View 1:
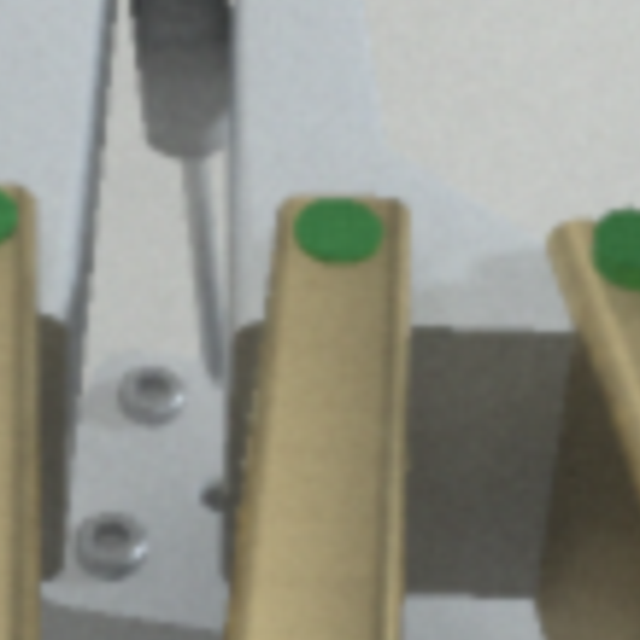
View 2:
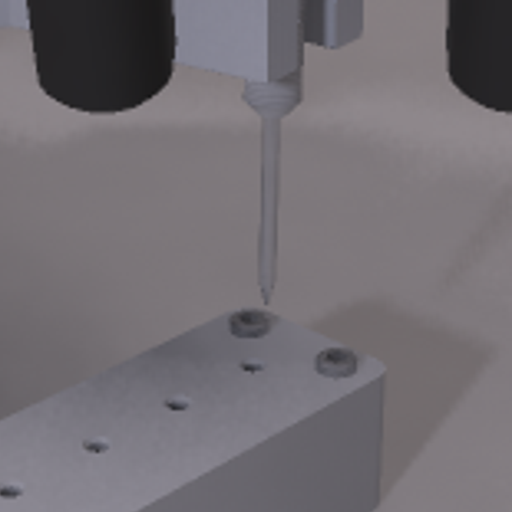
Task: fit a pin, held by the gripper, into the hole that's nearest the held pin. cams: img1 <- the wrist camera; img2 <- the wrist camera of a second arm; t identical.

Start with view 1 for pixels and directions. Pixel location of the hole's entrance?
[216, 493]
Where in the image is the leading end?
[217, 387]
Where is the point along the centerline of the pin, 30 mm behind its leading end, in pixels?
[188, 87]
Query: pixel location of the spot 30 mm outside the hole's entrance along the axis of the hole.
[233, 193]
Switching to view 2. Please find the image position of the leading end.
[266, 304]
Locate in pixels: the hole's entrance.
[252, 364]
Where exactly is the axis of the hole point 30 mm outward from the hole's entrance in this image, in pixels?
[252, 149]
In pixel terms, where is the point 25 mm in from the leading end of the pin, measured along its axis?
[272, 111]
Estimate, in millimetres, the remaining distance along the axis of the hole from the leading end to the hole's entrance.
9 mm
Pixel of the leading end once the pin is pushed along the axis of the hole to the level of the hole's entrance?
[266, 367]
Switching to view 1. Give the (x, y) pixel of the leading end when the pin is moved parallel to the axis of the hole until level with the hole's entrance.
[213, 474]
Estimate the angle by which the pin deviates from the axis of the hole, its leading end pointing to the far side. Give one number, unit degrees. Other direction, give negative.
2.8
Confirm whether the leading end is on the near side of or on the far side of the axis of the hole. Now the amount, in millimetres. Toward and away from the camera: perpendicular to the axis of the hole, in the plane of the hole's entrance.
Far side, 2 mm
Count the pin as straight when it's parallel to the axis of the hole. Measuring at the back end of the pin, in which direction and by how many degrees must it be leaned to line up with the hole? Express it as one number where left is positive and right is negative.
-6.3°
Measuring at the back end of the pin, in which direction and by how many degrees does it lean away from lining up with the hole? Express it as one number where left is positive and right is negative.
+6.3°
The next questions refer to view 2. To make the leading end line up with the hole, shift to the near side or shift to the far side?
Far side
